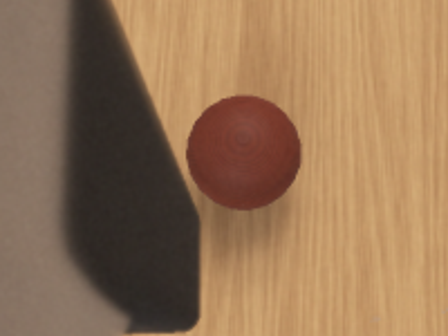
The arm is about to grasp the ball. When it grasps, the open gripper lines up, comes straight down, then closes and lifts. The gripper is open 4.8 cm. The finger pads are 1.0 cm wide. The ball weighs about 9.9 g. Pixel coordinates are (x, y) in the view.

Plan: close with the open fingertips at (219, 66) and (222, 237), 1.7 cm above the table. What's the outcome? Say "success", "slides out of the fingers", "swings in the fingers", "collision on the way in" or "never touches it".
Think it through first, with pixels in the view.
Way in: clear.
The fingers overlap it by 1.4 cm from their tips.
Width at the pads: 3.0 cm
Once gripped, the pads press on it about 10° from head-on.
Weight: about 9.9 g
Center of mass: (243, 152), 0.6 cm horizontally from the middle of where it's gripped
The pads can hold that.
Answer: success
